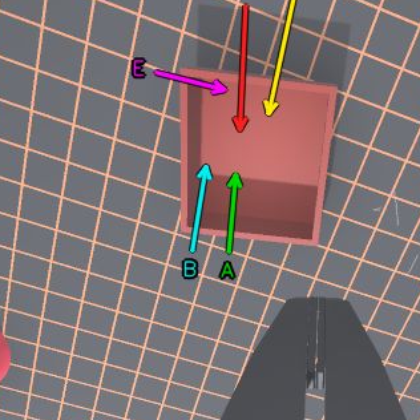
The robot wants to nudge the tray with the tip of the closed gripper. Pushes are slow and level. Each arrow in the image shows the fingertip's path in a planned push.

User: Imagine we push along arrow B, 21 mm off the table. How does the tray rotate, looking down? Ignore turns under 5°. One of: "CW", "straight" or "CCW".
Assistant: CW
